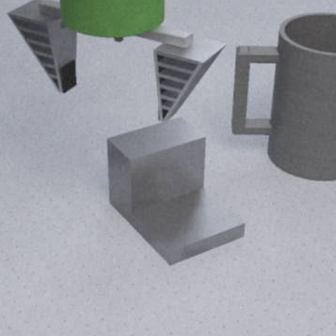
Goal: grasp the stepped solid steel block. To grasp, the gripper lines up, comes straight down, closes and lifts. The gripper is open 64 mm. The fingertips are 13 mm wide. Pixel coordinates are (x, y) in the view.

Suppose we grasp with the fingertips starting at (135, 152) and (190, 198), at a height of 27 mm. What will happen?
It's held firmly, and lifts cleanly.
